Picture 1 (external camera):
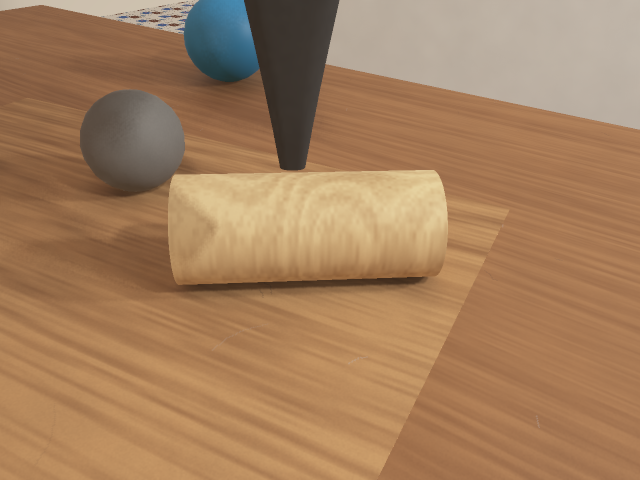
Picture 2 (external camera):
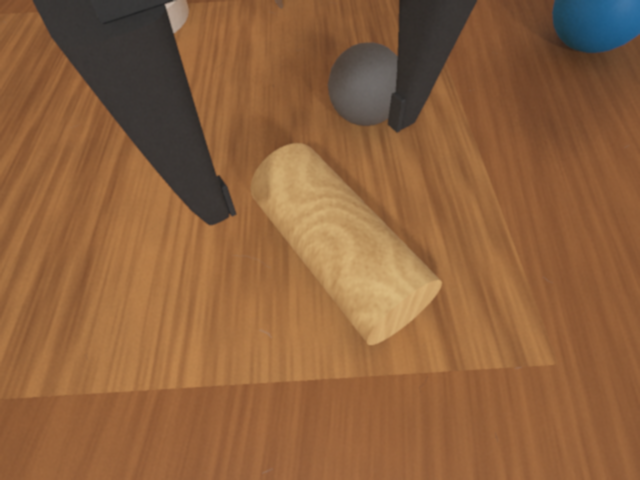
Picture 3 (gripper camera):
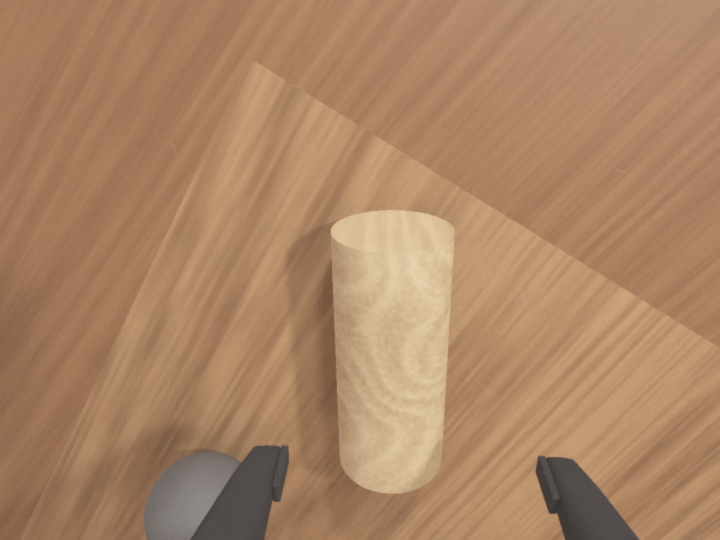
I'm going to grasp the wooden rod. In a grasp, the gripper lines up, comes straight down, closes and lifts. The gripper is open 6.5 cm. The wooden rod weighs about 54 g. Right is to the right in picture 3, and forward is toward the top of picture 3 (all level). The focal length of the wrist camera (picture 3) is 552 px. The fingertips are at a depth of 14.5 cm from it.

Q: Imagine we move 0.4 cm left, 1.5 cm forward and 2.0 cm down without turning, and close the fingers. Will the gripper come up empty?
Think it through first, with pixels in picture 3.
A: Open fingertips: [282, 361] and [509, 369]
Their height above the table: 4.0 cm
Way in: clear.
Between the pads: nothing. They close 0.3 cm short of it.
Answer: Yes

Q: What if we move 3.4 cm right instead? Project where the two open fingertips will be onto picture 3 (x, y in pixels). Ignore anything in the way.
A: [417, 456] and [668, 467]

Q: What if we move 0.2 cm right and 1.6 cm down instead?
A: [304, 414] and [530, 423]

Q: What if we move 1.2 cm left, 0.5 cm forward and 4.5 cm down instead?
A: [275, 344] and [469, 350]
